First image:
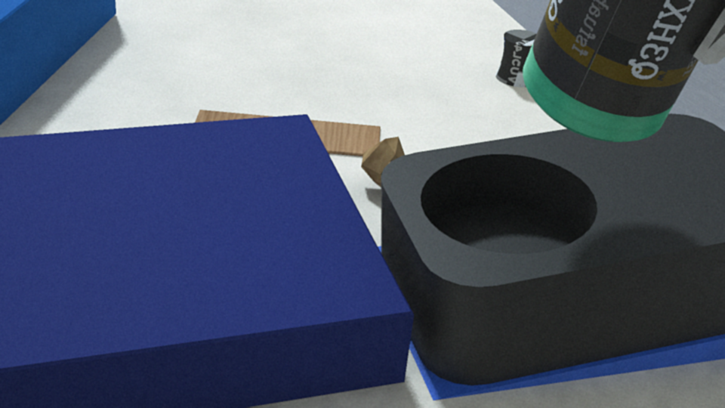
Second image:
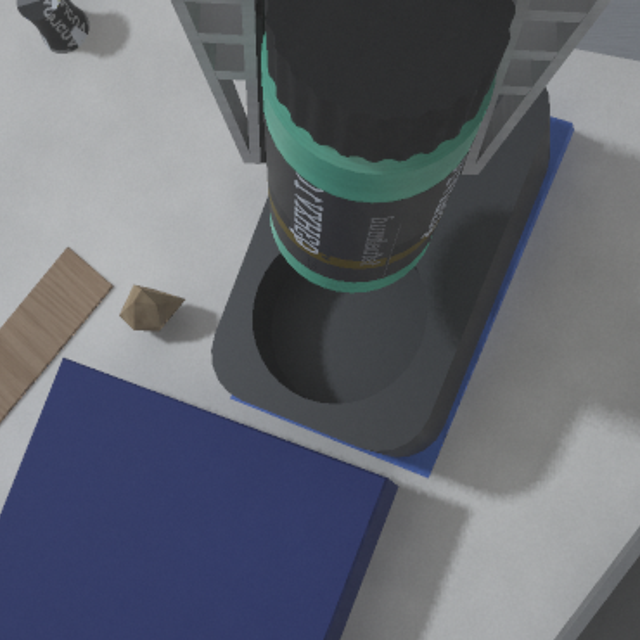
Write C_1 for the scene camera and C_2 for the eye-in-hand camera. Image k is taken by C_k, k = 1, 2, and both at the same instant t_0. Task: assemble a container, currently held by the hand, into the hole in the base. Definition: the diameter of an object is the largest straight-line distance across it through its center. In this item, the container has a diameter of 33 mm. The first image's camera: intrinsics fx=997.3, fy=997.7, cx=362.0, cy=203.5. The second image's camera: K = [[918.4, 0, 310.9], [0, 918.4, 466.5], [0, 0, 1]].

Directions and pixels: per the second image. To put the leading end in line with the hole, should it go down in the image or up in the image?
Down
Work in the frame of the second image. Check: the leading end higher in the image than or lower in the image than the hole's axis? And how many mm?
Higher, 14.2 mm
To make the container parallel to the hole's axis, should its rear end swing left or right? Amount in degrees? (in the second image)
Left, 16°
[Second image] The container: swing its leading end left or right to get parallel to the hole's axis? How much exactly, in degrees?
Right, 16°
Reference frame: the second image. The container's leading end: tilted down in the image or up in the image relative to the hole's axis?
Down
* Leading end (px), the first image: (590, 97)
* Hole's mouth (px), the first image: (508, 200)
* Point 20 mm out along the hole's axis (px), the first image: (514, 127)
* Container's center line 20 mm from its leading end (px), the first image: (626, 24)
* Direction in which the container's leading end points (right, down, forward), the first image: [-0.21, 0.69, 0.69]
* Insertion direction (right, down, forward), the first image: [0.01, 0.82, 0.57]
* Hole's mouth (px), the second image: (337, 314)
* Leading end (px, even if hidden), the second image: (351, 216)
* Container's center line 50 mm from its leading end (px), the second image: (374, 88)
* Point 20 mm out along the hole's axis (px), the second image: (316, 295)
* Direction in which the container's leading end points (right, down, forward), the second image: [-0.02, 0.11, 0.99]
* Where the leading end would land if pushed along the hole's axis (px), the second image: (375, 250)
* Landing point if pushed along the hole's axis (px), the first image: (577, 195)
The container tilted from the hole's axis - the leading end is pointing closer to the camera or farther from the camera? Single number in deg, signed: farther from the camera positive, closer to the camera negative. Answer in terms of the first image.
+7
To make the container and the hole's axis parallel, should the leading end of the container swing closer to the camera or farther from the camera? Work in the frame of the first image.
Closer
